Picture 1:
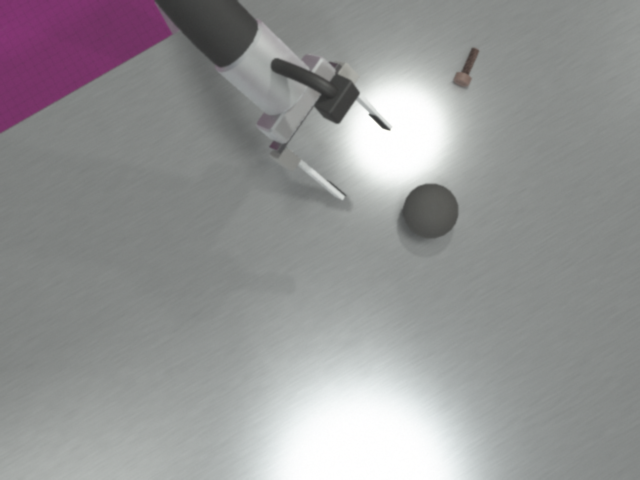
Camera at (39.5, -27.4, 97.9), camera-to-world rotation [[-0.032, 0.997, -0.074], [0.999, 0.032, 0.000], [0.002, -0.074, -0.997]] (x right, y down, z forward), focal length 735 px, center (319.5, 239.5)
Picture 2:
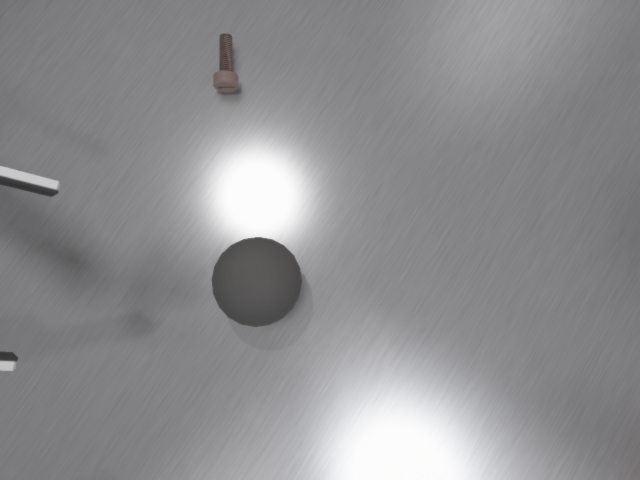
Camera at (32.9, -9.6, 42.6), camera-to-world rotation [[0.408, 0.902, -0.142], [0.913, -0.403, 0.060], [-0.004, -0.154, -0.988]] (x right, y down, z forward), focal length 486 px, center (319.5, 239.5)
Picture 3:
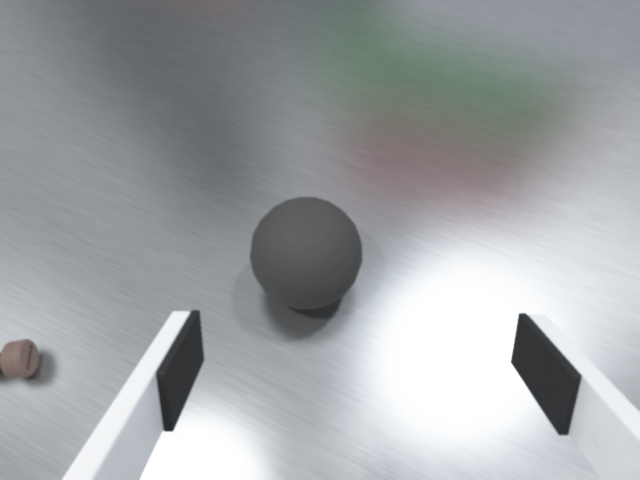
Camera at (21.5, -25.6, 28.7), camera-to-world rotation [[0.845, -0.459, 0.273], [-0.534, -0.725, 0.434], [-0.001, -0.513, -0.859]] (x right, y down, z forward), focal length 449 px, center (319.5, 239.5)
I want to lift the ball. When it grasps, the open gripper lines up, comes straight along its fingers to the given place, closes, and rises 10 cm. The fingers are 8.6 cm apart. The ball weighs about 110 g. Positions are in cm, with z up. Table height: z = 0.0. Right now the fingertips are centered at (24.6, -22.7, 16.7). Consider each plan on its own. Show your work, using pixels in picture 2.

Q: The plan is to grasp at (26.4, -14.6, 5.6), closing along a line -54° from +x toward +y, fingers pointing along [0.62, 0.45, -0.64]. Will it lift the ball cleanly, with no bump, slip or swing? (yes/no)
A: Open fingertips: (197, 313) and (255, 216)
Their height above the table: 5.6 cm
Way in: clear.
The fingers overlap it by 0.4 cm from their tips.
They meet a corner or a slope.
That's too steep for friction to hold.
Answer: no

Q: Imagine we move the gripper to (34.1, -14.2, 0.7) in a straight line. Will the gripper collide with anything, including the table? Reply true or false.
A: Path of the gripper's tip: (35, 273) to (277, 351)
Height above the table: 16.7 cm to 0.7 cm
After 13.0 cm, a finger hits the ball at (219, 271).
Answer: true
